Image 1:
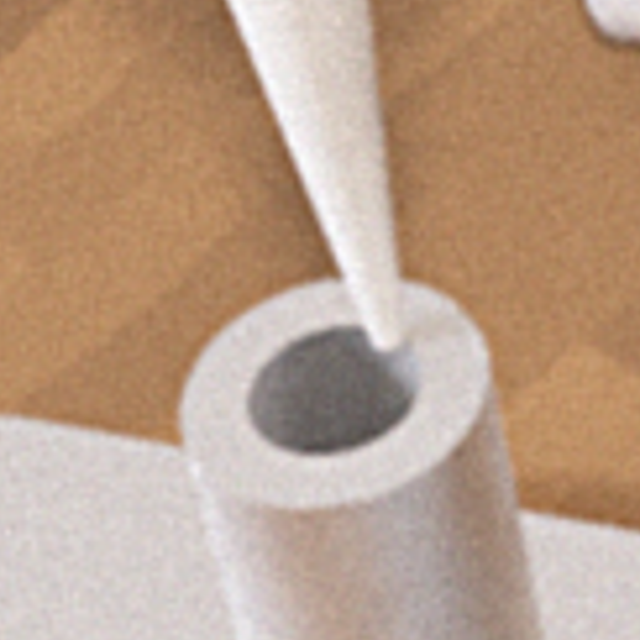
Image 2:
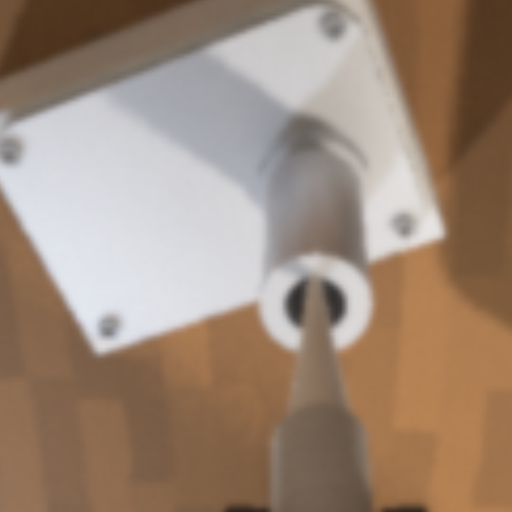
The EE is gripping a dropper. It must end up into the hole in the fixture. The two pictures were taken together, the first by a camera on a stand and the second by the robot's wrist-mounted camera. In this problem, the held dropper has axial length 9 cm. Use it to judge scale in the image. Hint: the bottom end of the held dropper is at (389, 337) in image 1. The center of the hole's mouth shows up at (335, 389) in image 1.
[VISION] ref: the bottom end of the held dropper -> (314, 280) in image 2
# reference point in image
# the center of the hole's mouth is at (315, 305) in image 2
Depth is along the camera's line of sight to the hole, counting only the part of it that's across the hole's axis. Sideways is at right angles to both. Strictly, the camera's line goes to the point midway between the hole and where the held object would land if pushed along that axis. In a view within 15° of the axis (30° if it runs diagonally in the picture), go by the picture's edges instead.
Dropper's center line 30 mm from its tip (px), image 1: (311, 37)
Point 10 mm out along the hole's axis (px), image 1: (311, 289)
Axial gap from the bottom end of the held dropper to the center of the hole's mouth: 0 mm
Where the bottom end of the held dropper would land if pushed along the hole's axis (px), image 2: (314, 279)
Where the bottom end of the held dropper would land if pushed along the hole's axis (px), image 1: (389, 339)
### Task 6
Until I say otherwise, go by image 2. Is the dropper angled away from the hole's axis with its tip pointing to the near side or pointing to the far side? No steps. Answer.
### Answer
Near side
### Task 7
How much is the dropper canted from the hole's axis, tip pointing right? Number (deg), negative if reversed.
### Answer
-1
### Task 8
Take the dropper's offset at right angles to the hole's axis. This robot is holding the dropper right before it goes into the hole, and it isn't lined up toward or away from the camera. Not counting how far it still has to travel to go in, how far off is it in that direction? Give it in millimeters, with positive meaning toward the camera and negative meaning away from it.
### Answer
+5 mm
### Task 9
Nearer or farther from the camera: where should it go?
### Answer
farther
